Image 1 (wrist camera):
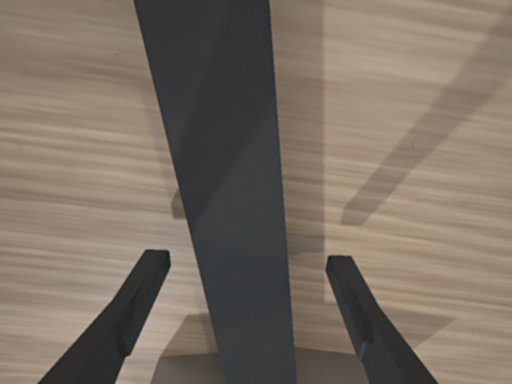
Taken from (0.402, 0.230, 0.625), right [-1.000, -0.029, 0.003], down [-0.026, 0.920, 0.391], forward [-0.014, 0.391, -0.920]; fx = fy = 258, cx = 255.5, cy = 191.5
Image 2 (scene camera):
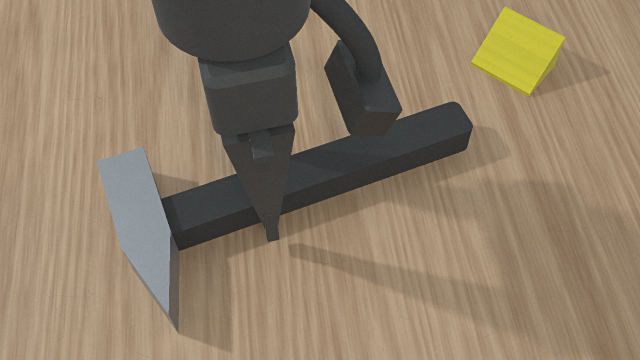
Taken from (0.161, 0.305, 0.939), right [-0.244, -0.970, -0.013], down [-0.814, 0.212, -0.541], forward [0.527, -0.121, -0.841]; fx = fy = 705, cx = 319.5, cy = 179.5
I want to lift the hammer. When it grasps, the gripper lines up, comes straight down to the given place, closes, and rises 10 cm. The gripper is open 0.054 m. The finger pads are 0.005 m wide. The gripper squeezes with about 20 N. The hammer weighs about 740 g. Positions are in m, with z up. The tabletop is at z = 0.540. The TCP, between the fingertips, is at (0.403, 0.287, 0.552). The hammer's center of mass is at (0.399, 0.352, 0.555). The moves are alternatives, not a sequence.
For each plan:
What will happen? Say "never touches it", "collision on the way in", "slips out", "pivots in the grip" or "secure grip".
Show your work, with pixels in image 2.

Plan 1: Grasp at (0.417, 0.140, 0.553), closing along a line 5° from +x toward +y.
Open fingertips: (453, 100) and (489, 160)
Their height above the table: 0.013 m
Way in: clear.
The fingers overlap it by 0.010 m from their tips.
They meet a corner or a slope.
That's too steep for friction to hold.
Answer: slips out

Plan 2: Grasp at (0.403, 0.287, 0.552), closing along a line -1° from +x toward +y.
Open fingertips: (255, 160) and (271, 229)
Their height above the table: 0.012 m
Way in: clear.
The fingers overlap it by 0.011 m from their tips.
Width at the pads: 0.027 m
Once gripped, the pads press on it about 10° from head-on.
Weight: about 740 g
Center of mass: (163, 219), 0.065 m horizontally from the middle of where it's gripped
That's more twist than the pads can resist.
Answer: pivots in the grip
